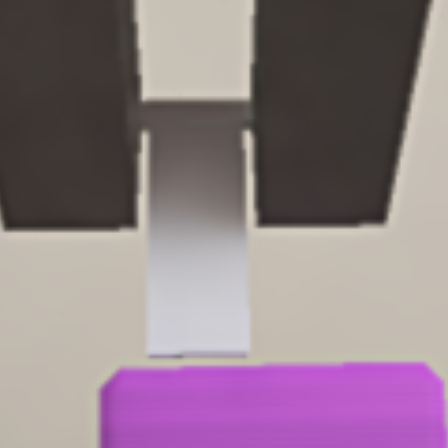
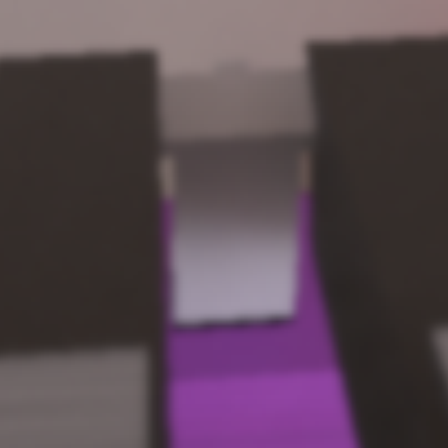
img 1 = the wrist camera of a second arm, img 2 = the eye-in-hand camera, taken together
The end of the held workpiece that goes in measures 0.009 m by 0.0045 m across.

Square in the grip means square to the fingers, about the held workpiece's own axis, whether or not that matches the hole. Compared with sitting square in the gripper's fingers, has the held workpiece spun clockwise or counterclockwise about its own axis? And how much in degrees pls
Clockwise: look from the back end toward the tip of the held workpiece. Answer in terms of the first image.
0°
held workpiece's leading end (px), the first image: [199, 356]
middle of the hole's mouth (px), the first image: [198, 366]
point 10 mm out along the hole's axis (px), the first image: [198, 254]
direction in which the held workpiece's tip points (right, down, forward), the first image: [0.03, 0.97, -0.24]
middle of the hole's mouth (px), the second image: [231, 294]
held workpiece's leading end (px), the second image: [232, 290]
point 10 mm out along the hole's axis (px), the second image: [233, 219]
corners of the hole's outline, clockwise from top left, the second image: [170, 266], [287, 259], [295, 324], [172, 331]
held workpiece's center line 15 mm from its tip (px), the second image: [234, 174]
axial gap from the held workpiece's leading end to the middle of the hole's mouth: 0.8 mm
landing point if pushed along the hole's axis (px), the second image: [231, 296]
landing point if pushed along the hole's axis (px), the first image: [199, 366]
